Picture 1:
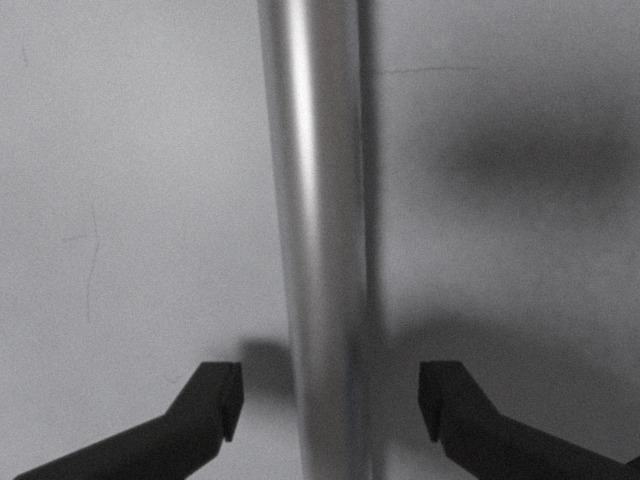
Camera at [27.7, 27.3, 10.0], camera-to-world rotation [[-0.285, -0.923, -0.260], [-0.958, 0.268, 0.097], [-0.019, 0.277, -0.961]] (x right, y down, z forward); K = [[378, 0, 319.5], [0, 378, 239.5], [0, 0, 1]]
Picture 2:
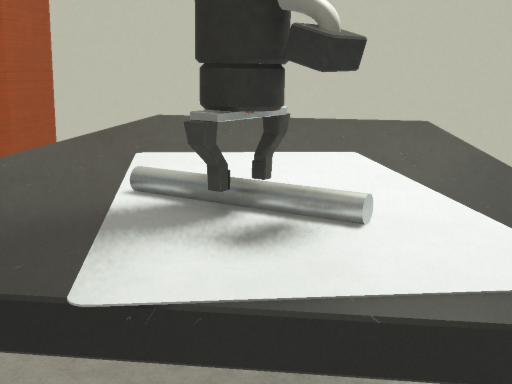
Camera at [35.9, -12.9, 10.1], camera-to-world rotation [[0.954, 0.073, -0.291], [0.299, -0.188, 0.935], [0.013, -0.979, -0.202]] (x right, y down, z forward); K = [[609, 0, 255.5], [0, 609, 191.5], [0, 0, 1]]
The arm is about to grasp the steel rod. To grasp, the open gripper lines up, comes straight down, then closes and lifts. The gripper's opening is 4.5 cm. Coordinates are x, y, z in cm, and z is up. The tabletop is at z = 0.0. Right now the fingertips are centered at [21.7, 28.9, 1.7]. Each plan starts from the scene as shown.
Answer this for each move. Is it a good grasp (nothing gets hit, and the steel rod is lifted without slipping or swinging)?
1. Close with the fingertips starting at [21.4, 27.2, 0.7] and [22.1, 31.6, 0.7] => Yes.
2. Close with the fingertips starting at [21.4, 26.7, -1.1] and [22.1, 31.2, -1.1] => No.
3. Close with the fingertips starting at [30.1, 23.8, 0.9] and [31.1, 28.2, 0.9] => No.
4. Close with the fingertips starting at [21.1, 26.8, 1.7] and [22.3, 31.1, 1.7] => No.
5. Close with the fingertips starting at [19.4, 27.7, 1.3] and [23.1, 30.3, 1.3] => No.
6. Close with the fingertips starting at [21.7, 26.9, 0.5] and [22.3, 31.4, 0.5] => Yes.
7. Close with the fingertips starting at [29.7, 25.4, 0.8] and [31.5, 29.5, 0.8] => No.
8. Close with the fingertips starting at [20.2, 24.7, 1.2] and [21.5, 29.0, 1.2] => No.
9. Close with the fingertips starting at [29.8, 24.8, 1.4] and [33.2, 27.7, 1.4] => No.
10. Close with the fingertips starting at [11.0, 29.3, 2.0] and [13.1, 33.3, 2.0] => No.
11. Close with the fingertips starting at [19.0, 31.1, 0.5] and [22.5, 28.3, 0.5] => No.
